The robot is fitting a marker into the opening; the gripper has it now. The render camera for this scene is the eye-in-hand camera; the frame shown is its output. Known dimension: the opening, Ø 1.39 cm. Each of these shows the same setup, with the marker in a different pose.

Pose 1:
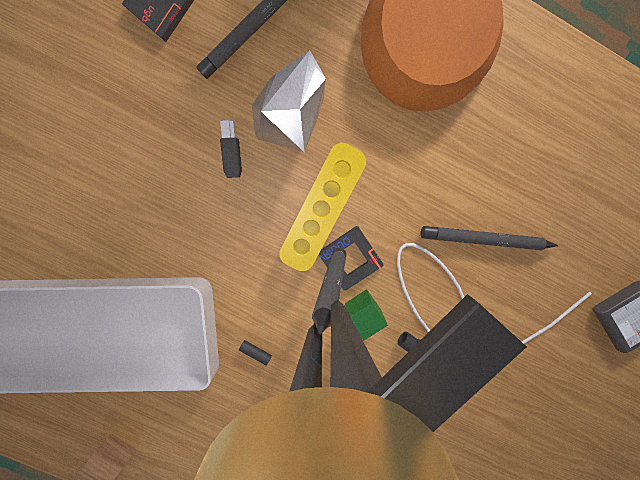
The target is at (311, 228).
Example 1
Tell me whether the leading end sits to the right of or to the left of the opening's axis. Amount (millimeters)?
Right, 25 mm

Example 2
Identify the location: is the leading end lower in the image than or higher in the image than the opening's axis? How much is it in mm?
Lower, 21 mm

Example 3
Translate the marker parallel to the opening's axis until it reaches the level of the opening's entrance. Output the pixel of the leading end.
(338, 251)

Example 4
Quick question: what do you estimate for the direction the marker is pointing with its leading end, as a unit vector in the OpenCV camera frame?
[0.11, -0.26, 0.96]

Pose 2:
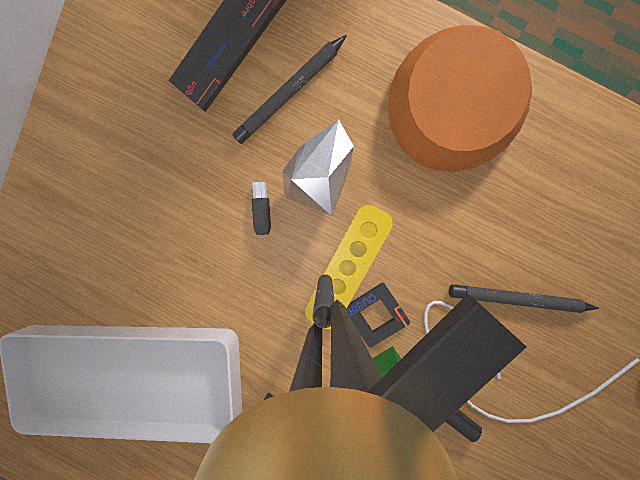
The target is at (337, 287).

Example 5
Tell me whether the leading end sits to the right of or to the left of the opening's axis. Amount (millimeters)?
Left, 11 mm

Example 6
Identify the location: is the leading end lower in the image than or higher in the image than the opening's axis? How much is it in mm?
Higher, 6 mm

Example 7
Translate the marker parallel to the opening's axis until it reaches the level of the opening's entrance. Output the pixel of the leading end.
(325, 280)

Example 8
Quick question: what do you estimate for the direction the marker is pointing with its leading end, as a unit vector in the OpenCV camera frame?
[0.00, -0.05, 1.00]
